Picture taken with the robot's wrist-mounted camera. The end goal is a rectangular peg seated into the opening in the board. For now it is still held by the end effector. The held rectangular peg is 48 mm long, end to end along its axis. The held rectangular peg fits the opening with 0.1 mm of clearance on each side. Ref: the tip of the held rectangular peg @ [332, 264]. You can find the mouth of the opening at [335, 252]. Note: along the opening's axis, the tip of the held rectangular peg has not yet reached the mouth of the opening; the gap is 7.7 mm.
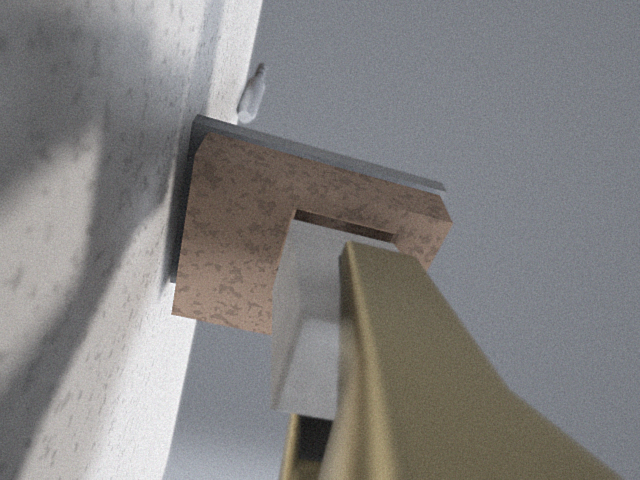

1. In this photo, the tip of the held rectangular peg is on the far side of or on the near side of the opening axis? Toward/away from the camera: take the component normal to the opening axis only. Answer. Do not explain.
Near side
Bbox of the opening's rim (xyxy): [278, 210, 394, 289]
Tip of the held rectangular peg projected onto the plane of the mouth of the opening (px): [331, 248]
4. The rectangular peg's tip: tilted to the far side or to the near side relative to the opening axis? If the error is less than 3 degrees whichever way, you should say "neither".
Far side
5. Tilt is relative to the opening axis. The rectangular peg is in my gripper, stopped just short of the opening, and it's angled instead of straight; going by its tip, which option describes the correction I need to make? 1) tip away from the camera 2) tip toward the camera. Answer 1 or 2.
2
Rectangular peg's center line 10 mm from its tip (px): [337, 280]
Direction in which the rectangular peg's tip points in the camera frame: [-0.09, -0.35, 0.93]
